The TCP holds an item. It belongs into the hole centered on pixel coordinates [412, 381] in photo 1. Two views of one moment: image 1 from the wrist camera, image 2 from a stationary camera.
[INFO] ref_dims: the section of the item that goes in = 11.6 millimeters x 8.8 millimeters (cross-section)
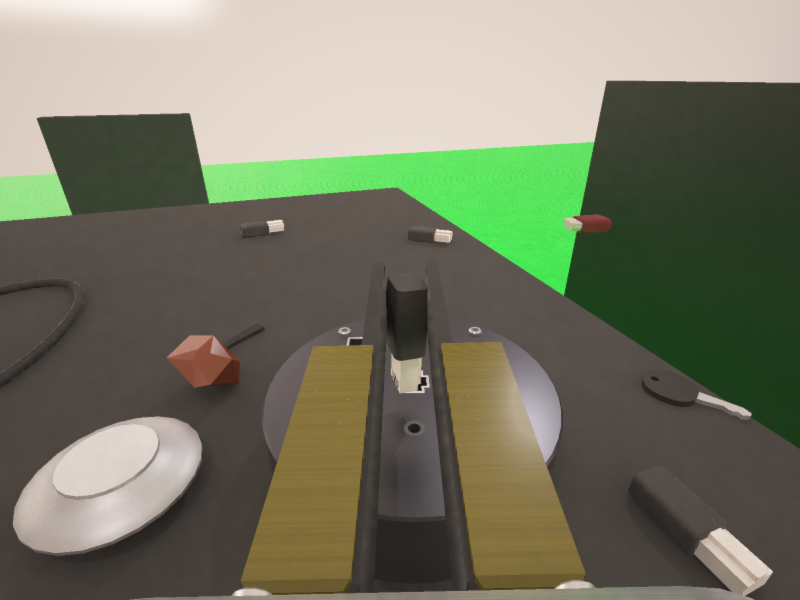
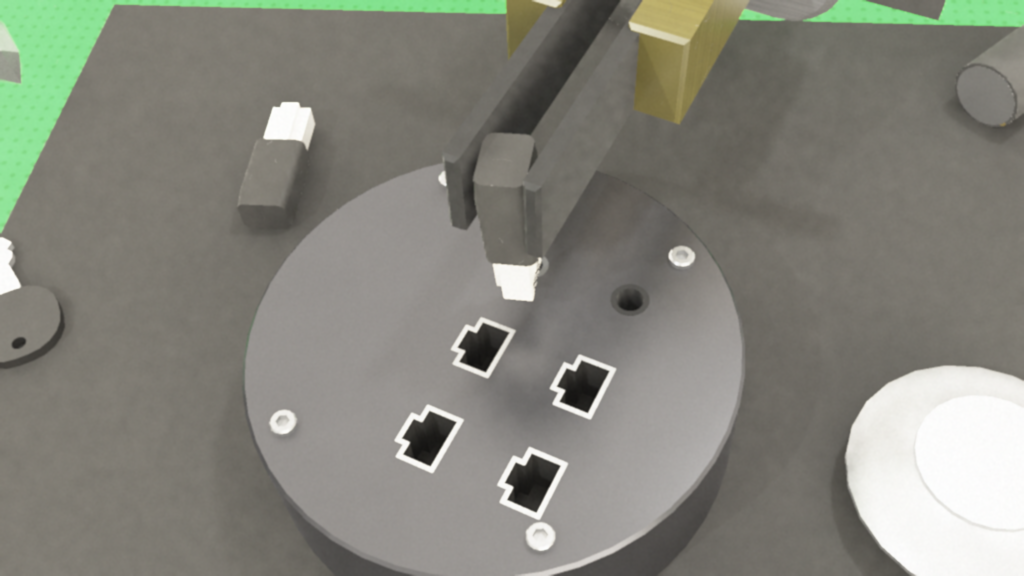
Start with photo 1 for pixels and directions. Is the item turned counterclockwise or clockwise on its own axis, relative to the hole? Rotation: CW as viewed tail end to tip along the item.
counterclockwise
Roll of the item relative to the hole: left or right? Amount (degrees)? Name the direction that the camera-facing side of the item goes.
right, 16 degrees
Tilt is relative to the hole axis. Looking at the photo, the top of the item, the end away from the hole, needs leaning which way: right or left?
left
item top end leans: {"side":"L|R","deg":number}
{"side":"R","deg":2}
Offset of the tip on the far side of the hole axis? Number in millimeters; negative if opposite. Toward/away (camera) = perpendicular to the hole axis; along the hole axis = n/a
-14.2
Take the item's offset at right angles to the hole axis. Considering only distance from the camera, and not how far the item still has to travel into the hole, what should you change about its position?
Move it farther from the camera
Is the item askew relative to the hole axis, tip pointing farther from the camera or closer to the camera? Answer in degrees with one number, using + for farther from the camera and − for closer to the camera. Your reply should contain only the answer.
-1
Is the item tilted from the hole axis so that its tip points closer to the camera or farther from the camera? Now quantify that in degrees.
closer, 1 degree
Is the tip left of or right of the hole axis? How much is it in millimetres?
left, 3.3 mm
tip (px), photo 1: (403, 382)
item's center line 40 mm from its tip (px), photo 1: (407, 283)
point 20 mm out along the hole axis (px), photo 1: (413, 340)
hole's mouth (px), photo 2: (484, 347)
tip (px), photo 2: (522, 279)
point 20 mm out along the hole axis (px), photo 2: (476, 297)
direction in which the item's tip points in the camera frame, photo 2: [0.10, 0.59, 0.80]
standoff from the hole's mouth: 10.9 mm
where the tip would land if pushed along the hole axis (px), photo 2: (525, 306)
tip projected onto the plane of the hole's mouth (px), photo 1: (403, 405)
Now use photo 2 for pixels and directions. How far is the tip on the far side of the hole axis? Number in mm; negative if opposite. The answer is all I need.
10.0
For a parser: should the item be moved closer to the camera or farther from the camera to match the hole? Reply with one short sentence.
It should be moved closer to the camera.
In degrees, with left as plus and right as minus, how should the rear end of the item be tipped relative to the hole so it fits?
-2°
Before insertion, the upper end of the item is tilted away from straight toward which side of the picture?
Left
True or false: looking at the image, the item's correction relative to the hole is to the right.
False
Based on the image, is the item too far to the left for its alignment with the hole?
No
